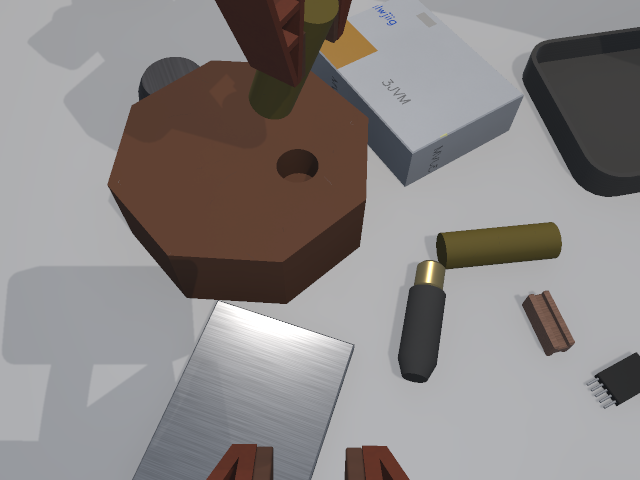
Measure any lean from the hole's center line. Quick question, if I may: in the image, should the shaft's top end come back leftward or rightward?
It should come back 16° leftward.
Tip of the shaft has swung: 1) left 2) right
1
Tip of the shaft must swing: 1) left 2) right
2
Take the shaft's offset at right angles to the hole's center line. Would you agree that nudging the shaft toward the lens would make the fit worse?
Yes
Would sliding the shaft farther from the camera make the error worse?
No
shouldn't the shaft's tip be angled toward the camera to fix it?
yes
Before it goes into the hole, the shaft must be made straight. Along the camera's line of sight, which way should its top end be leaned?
Away from the camera
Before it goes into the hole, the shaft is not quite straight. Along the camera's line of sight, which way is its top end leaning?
Toward the camera
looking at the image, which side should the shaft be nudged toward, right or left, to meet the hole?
right
